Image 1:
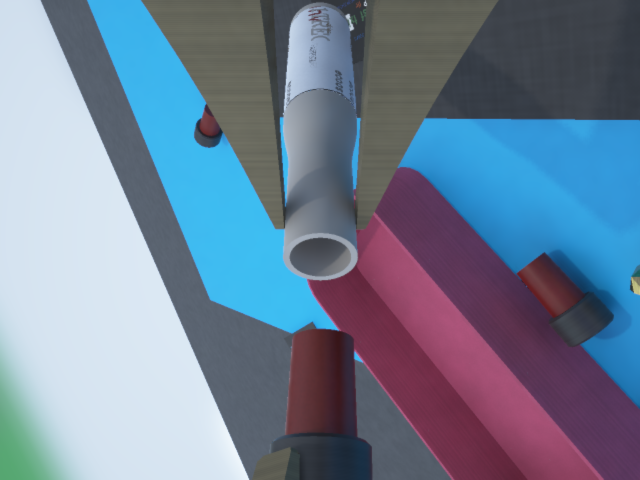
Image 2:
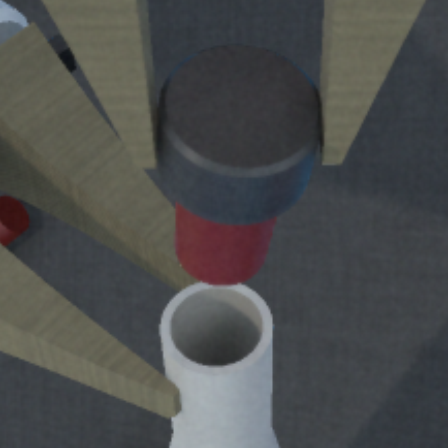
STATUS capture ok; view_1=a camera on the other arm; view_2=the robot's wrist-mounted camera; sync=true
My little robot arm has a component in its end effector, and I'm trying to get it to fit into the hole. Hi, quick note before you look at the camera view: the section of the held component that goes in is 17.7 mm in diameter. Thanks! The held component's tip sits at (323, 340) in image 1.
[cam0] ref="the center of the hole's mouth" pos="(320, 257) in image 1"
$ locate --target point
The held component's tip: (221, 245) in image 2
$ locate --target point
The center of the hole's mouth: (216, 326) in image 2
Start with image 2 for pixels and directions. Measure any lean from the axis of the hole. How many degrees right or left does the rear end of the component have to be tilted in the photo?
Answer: 5.6° left.
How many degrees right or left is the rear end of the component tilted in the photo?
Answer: 5.6° right.
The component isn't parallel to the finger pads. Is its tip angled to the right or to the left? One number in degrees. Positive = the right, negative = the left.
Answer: -5.8
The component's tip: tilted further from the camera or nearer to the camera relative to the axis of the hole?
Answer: Further
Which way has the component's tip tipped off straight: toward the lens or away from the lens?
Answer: Away from the lens, by 7.2°.
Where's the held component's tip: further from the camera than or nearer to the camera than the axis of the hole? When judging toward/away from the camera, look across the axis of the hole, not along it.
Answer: Nearer
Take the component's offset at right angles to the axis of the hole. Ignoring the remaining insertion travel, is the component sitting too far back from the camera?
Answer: No.
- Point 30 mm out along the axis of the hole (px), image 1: (320, 345)
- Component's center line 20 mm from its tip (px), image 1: (321, 416)
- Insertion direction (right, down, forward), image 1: [0.00, -0.75, 0.66]
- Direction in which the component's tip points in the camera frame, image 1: [0.02, -0.85, 0.53]
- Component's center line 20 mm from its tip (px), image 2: (230, 184)
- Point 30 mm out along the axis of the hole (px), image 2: (211, 234)
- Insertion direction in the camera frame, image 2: [0.01, 0.63, 0.78]
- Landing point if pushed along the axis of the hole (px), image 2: (225, 328)
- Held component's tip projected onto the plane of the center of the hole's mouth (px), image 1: (322, 261)
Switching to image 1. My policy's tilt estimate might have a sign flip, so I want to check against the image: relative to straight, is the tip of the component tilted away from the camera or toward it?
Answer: The tip is tilted toward the camera.
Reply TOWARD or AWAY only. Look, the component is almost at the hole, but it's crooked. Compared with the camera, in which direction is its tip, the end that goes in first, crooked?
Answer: TOWARD
